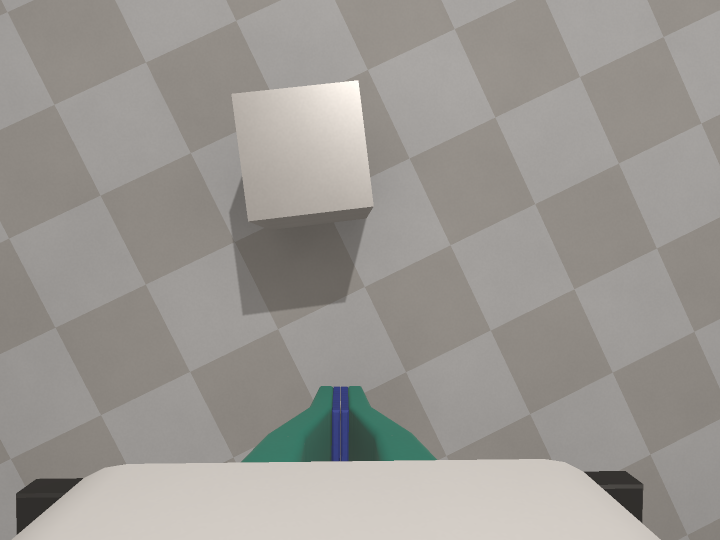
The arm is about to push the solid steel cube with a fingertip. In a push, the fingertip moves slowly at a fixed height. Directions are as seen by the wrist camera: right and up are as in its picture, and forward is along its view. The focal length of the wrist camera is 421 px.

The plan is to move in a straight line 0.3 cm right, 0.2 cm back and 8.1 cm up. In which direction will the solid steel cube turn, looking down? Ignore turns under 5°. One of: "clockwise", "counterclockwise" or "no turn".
counterclockwise

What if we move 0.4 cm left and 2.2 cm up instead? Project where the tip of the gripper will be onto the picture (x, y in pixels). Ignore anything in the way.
(327, 347)

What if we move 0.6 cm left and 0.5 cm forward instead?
(324, 409)

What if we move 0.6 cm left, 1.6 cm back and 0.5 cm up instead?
(316, 416)

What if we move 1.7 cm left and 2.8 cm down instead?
(289, 496)

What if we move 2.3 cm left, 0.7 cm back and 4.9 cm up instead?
(268, 269)
